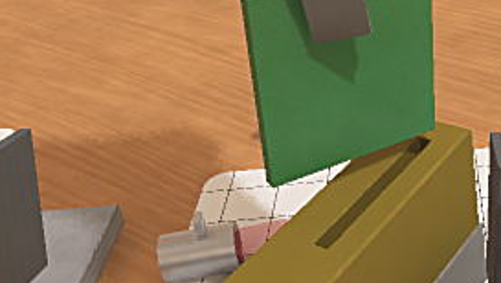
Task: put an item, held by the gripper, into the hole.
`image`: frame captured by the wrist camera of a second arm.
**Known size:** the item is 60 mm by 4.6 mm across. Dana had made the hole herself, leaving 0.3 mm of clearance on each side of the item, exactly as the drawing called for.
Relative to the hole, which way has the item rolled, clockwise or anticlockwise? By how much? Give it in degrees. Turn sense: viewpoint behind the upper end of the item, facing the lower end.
25 deg clockwise
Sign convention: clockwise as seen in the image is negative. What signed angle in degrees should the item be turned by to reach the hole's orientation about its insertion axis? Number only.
25
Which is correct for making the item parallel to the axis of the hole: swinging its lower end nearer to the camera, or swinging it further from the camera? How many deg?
3 deg further
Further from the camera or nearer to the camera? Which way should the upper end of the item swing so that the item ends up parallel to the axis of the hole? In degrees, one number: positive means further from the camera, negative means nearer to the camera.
-3
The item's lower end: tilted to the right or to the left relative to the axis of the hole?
left
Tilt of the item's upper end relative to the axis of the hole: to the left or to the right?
right
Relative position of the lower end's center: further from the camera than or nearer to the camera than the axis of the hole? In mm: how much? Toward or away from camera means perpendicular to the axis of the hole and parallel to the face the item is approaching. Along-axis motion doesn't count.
8.4 mm further
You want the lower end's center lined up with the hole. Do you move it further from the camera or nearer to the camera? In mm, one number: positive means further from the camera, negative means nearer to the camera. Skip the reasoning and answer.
-8.4
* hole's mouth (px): (377, 187)
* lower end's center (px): (355, 154)
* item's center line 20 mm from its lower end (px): (350, 100)
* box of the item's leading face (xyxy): [266, 124, 435, 189]
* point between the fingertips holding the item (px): (343, 21)
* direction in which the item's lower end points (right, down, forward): [0.03, 0.88, 0.47]
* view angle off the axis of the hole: 53 deg
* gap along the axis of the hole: 8.2 mm
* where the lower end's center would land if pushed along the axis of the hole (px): (358, 174)
